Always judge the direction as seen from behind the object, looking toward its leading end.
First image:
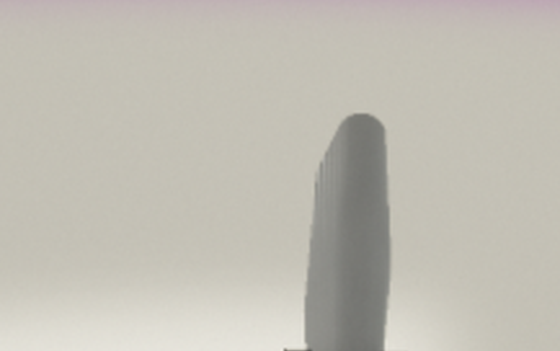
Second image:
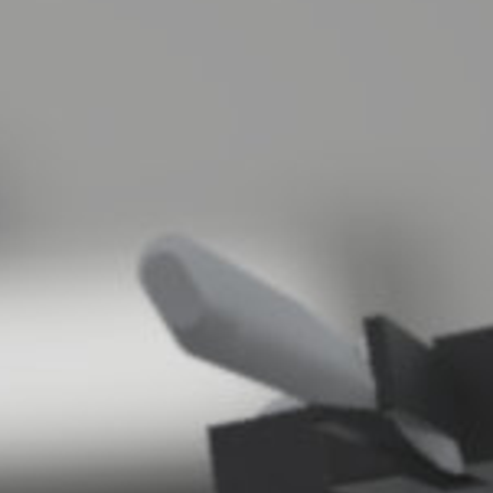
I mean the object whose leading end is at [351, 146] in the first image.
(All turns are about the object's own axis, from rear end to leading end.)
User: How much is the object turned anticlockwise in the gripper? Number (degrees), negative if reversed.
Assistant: -23

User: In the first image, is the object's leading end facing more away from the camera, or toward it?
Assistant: away
